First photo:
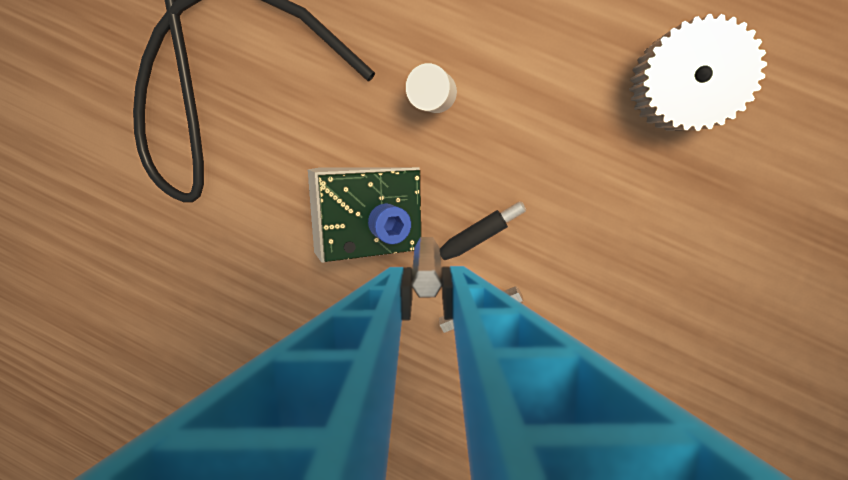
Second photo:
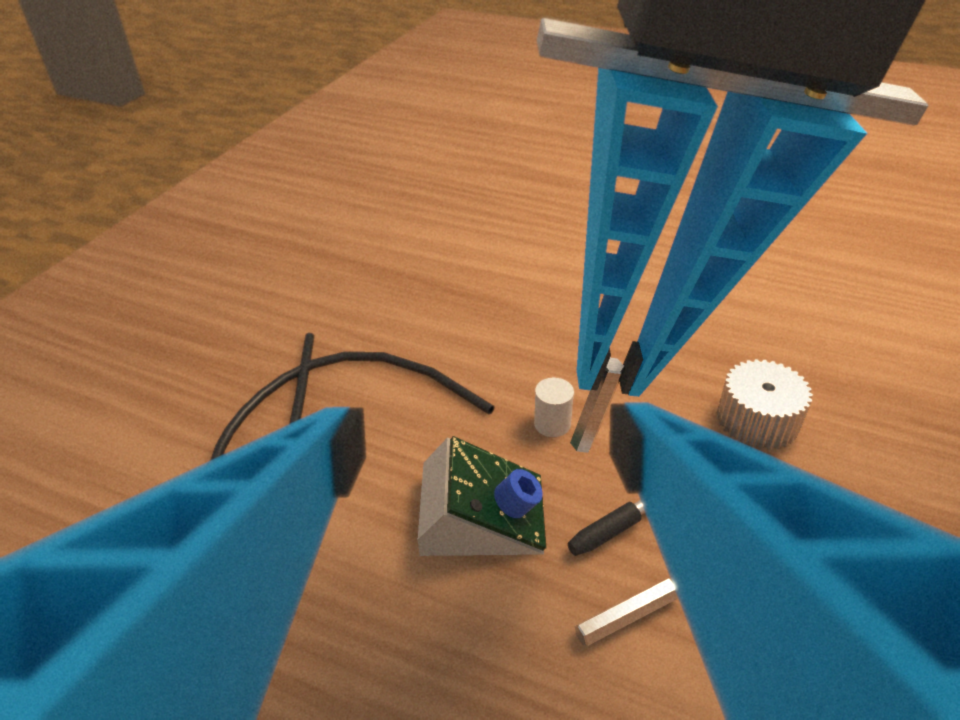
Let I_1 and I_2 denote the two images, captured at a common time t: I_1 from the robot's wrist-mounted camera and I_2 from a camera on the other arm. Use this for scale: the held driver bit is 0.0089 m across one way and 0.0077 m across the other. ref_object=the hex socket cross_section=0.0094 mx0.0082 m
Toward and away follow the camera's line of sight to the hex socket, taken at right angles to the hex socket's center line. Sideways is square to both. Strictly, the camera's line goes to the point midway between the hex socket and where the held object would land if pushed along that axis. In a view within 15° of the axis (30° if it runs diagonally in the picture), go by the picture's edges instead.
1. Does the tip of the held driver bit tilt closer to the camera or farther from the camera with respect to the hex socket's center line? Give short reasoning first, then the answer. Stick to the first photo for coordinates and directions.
Tip at (426, 246)
30 mm back along its center line: (426, 272)
If it were straight, that would be at (467, 269)
The difference has a component of 29.4 px closer to the camera
At about 2.89 px/mm, that's 29.4 / 2.89 = 10.2 mm
Its tail end leans asin(10.2 / 30) = 20° that way, so its tip points farther from the camera
Answer: Farther
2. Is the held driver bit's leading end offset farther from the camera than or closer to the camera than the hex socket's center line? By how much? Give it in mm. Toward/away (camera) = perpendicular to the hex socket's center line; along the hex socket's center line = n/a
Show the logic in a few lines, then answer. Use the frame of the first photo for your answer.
The first photo: tip at (426, 246), hex socket at (393, 225)
The second photo: tip at (580, 445), hex socket at (527, 485)
Let g be the gap along the axis, d the offset away from the first photo's camera, and s the offset downward in the first photo
s ≈ 1.1 mm
In the first photo it looks 14.1 mm out along the axis: 0.38 g + 0.93 d - 0.01 s = 14.1
In the second photo it looks 25.1 mm out along the axis: 0.79 g + 0.06 d - 0.61 s = 25.1
Solving: g = 32.5 mm, d = 1.9 mm
Answer: 1.9 mm farther
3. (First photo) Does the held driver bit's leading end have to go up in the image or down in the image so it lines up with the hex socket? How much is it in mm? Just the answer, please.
1.1 mm up
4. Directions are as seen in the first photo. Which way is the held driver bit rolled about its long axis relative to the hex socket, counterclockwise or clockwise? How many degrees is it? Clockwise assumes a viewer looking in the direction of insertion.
0°
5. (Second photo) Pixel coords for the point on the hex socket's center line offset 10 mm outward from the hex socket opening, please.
(542, 472)
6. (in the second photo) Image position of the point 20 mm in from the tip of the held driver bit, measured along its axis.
(595, 408)
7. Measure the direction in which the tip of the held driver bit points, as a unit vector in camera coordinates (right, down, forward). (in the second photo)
[-0.18, 0.74, 0.65]
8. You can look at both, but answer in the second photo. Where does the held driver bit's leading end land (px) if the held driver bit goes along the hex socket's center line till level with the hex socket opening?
(529, 490)
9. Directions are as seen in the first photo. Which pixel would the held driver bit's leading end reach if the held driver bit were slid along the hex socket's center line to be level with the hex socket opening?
(396, 230)
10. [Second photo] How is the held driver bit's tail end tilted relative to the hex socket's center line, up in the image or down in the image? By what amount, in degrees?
18° up
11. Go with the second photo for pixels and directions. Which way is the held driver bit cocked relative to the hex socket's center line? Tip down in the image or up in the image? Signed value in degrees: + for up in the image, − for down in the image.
-18
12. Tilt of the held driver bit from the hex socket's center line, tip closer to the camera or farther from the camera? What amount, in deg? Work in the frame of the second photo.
15° farther
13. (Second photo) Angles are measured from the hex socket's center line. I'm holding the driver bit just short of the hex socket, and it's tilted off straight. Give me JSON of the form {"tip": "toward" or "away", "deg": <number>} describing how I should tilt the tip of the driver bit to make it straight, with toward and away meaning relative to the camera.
{"tip": "toward", "deg": 15}
